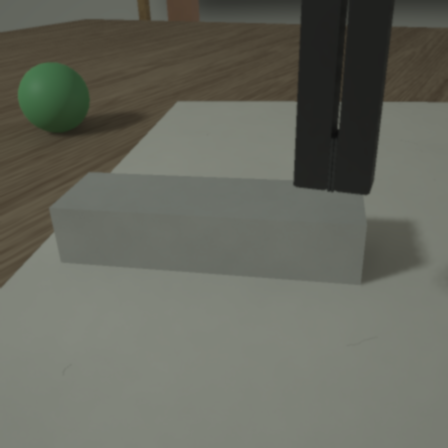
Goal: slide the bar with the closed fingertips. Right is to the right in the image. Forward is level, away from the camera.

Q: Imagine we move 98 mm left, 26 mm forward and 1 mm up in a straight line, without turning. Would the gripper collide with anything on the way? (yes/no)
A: no
